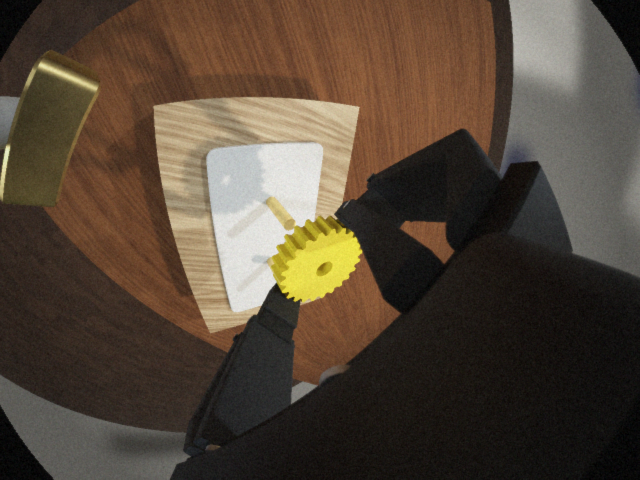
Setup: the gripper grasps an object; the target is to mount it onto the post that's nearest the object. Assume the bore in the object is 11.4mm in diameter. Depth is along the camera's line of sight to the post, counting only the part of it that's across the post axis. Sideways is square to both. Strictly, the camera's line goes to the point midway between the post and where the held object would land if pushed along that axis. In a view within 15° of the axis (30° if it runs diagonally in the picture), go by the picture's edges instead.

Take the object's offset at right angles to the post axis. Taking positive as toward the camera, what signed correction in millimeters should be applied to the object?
-3 mm

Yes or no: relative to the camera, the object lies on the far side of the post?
No
